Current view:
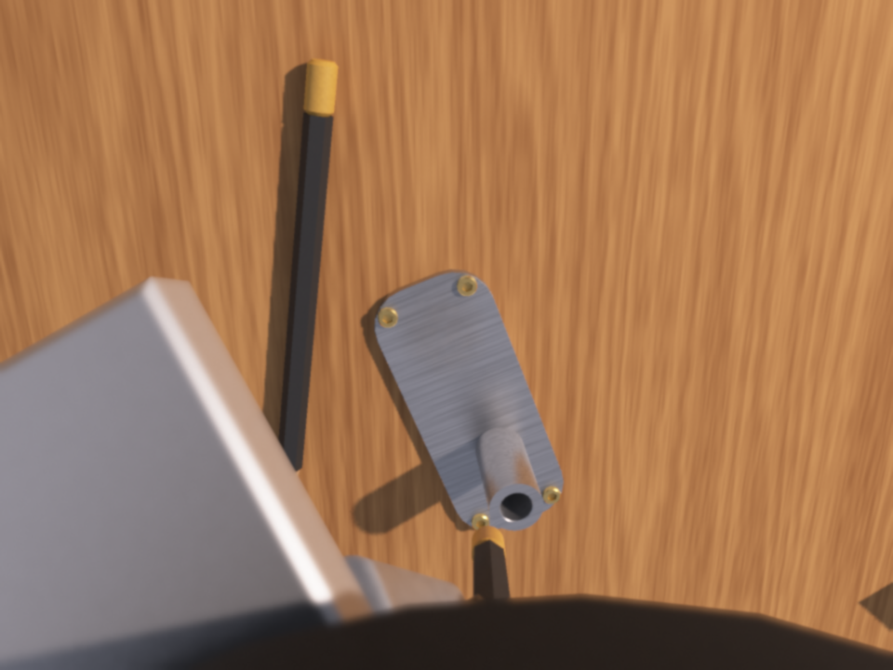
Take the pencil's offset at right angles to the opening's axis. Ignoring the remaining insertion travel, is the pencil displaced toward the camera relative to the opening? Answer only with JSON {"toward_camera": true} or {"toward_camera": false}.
{"toward_camera": true}
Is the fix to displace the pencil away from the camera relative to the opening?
Yes
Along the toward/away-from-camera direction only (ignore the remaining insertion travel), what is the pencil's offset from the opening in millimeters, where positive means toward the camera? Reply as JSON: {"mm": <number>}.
{"mm": 10.2}
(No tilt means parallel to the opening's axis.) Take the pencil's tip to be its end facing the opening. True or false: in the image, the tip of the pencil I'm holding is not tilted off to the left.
True
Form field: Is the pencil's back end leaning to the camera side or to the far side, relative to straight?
The back end leans 22° to the camera side.
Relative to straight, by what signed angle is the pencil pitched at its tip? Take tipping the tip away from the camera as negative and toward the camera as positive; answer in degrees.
-22°
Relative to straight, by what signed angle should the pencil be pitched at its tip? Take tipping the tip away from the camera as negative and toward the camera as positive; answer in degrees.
+22°
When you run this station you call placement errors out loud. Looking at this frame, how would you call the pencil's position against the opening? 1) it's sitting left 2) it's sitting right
1
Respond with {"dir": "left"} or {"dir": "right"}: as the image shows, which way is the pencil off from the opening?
{"dir": "left"}
